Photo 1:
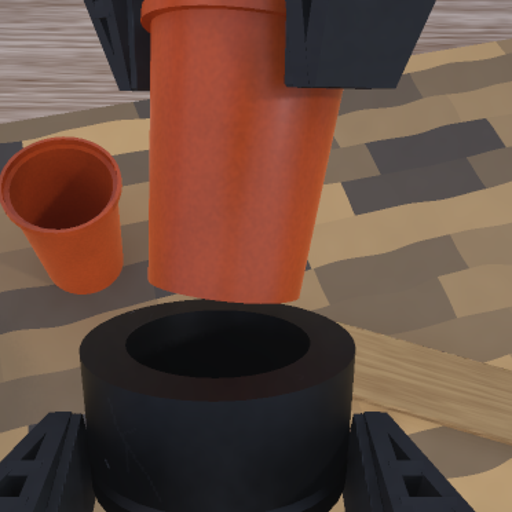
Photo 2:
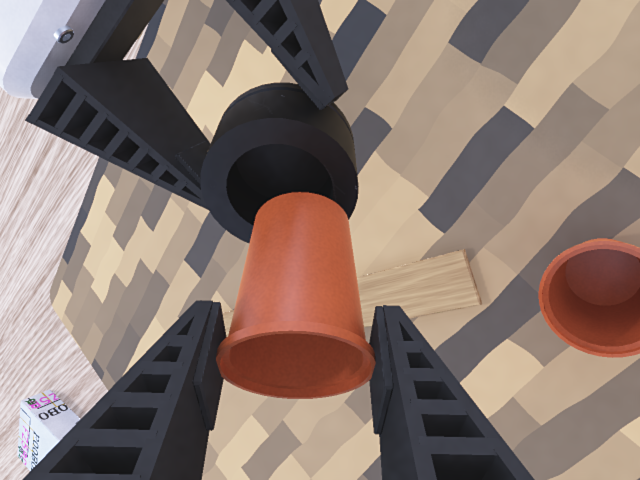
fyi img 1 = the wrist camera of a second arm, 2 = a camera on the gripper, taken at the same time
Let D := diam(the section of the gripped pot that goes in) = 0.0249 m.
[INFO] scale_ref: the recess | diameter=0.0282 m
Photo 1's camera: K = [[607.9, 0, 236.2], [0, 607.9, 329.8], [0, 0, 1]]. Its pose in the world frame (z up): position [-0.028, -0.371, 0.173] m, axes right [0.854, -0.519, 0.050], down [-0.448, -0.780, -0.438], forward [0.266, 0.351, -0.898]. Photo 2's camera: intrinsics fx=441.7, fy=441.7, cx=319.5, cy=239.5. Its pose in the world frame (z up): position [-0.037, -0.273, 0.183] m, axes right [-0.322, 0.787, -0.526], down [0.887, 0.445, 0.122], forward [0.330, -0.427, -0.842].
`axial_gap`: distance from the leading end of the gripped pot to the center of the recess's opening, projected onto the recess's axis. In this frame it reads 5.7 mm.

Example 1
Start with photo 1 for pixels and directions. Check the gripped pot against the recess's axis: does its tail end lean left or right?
right
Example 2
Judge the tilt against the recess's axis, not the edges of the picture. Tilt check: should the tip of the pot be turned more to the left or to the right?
right
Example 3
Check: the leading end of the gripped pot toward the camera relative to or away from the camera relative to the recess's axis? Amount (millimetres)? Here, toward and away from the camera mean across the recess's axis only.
9.2 mm away
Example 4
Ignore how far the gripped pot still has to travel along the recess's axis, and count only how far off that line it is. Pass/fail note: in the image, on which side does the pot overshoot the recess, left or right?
Right
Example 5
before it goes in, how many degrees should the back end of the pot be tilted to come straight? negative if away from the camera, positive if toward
+6.7°
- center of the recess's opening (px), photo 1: (218,339)
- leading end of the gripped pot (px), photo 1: (224,286)
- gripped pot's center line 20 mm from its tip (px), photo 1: (238,161)
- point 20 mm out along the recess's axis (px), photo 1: (216,208)
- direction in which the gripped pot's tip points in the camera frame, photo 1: [-0.11, 0.97, 0.23]
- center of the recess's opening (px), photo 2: (279,191)
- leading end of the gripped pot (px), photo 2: (302,226)
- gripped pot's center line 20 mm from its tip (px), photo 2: (299,289)
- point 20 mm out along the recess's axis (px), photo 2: (273,240)
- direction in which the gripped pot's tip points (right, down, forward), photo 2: [0.00, -0.76, 0.65]
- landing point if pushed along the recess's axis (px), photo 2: (302,213)
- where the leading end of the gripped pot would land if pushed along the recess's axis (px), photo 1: (224,319)
